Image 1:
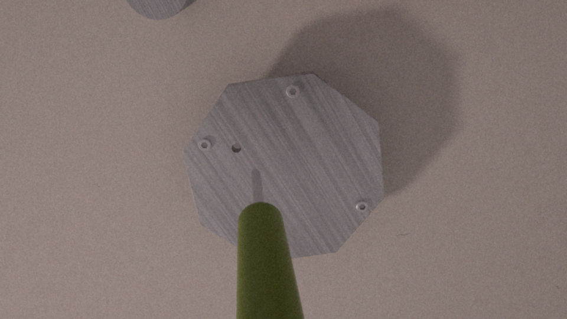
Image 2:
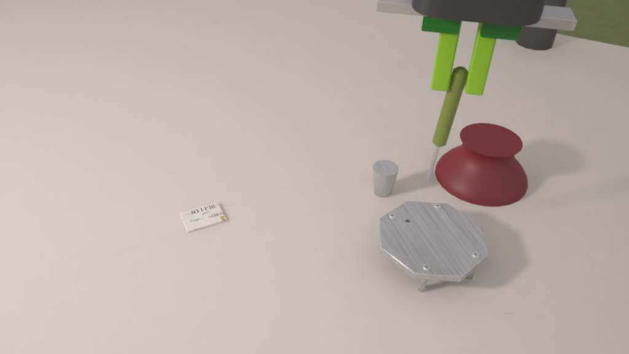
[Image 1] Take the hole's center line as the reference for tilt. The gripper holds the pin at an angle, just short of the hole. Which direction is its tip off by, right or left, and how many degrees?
Left, 4.3 degrees
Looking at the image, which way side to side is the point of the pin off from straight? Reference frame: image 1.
Left
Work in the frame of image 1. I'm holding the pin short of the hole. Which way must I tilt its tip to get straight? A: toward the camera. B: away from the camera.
A
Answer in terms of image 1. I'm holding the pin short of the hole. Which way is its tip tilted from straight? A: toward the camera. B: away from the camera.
B
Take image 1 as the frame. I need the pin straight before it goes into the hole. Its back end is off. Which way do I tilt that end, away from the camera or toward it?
Away from the camera.
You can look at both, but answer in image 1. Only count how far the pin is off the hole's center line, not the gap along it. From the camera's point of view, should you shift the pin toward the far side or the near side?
The far side
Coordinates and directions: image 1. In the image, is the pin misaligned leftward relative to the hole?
No
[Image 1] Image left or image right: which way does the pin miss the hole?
Image right
